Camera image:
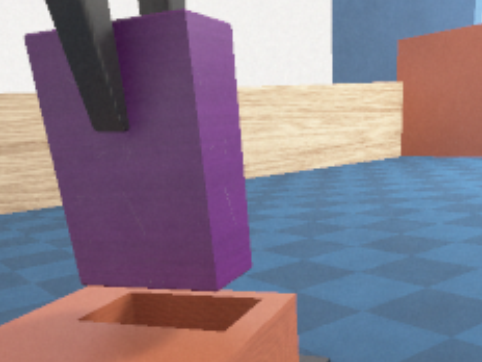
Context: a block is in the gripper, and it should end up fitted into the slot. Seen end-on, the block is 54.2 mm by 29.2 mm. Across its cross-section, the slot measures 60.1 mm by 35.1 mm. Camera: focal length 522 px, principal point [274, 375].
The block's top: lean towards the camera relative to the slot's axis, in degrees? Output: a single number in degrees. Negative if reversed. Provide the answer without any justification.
0
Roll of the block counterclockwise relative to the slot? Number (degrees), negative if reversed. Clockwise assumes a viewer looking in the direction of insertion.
0
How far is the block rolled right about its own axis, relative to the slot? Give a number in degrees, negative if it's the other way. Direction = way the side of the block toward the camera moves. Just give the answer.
0
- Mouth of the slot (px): [171, 309]
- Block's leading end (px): [168, 277]
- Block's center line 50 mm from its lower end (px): [144, 124]
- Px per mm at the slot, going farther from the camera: 0.8
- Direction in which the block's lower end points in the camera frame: [0.07, 0.90, 0.44]
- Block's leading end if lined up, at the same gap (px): [166, 277]
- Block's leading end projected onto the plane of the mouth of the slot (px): [173, 309]
